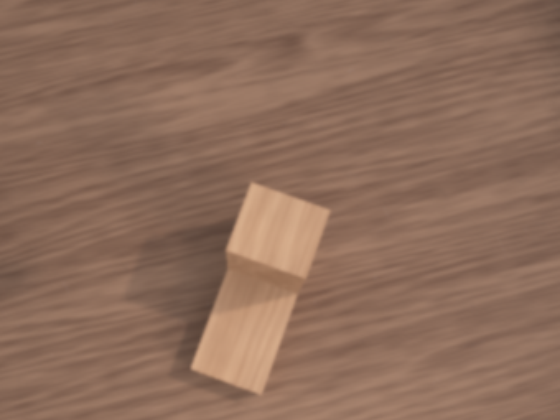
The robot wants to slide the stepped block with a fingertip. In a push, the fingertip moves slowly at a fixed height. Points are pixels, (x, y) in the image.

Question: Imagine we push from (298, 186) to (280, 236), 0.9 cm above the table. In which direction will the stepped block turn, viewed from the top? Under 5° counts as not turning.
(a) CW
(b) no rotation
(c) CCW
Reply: b
